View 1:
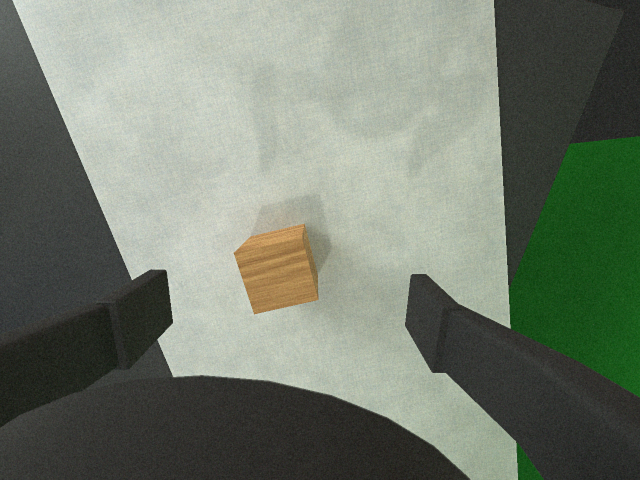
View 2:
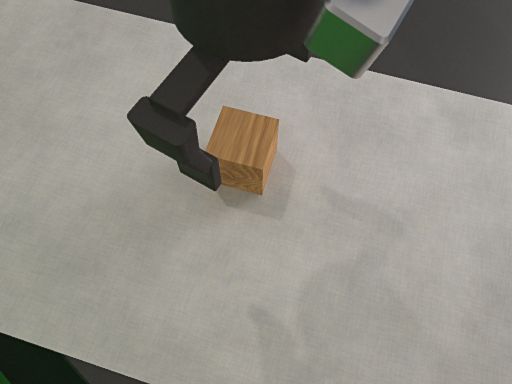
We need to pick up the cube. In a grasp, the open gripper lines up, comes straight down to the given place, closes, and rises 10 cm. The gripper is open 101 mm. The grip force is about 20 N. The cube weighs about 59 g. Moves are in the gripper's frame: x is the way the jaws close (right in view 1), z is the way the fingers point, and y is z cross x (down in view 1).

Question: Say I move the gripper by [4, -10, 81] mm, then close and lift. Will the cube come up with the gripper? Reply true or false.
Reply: true

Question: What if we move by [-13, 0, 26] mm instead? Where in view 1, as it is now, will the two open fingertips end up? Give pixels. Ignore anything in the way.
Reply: [171, 273] and [365, 277]

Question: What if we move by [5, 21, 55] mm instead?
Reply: [227, 288] and [383, 290]
